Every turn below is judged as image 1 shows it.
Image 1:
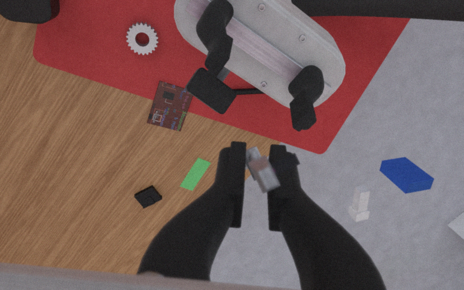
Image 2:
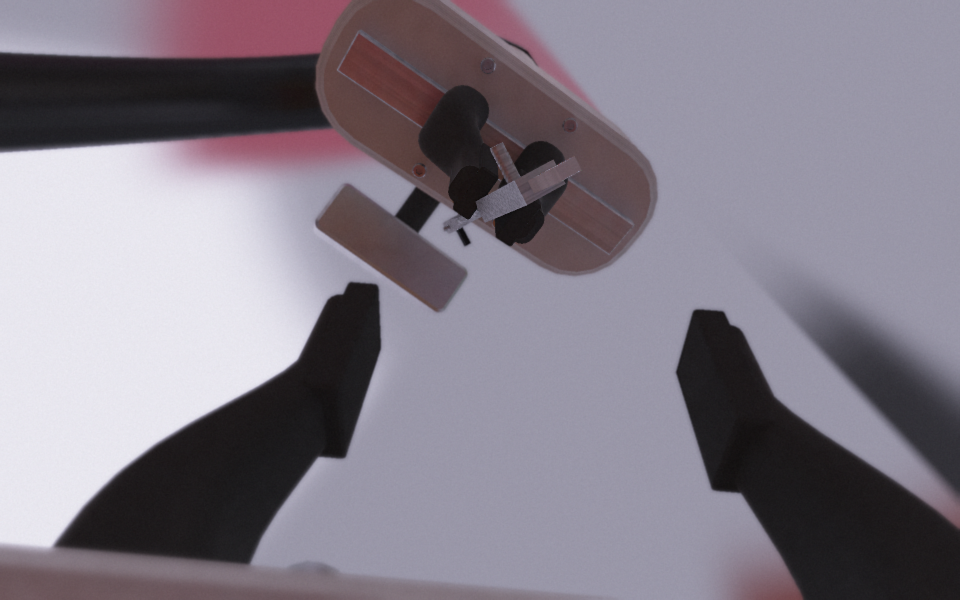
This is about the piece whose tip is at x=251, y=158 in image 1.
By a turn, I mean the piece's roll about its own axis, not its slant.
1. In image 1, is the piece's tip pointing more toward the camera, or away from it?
Away
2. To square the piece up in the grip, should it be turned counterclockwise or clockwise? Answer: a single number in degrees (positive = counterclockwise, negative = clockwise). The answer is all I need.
-30
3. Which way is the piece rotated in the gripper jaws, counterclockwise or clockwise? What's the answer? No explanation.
Counterclockwise
